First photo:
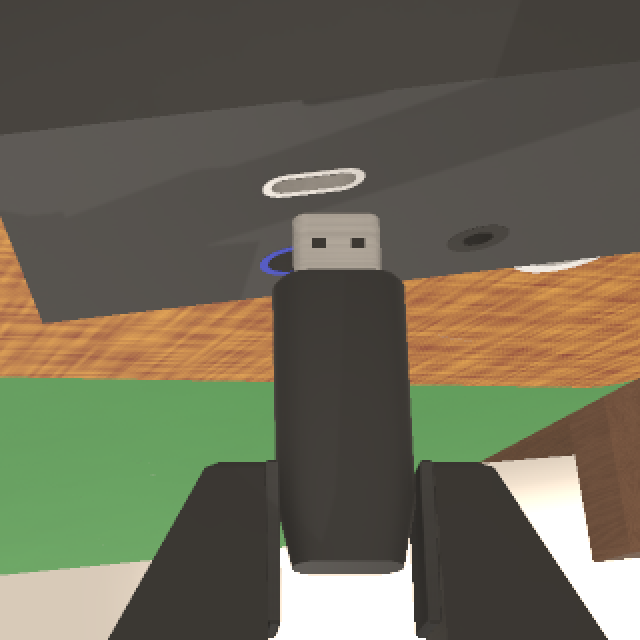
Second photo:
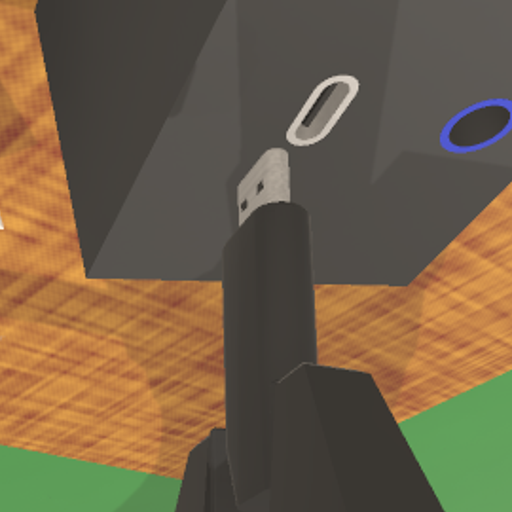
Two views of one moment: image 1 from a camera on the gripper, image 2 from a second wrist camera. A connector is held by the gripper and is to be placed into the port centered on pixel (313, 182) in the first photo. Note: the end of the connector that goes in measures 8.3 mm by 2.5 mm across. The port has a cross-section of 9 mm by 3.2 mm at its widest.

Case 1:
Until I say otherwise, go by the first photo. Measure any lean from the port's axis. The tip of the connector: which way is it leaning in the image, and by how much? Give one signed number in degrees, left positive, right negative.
-6°
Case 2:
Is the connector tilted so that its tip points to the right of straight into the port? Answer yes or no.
yes
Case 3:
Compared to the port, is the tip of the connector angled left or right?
Right.
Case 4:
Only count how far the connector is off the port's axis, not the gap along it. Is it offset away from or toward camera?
Toward
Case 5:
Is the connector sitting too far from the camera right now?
No
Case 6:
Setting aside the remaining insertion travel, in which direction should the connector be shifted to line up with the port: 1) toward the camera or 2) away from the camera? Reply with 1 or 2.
2
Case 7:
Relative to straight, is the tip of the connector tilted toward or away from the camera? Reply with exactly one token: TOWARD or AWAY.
AWAY
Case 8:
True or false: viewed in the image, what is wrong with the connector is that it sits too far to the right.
True
